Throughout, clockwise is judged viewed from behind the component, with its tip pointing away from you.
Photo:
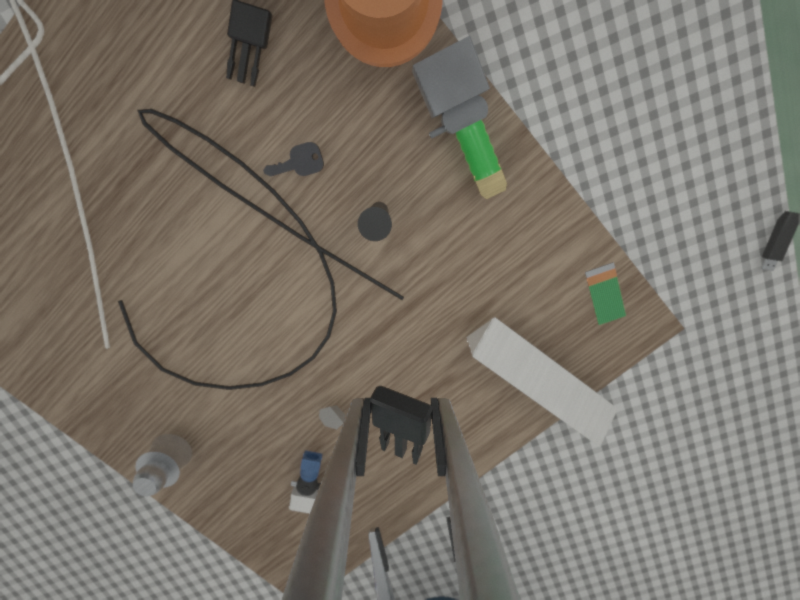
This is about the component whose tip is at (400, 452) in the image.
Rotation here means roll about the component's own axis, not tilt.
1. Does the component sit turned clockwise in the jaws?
yes
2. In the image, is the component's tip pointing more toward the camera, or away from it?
away
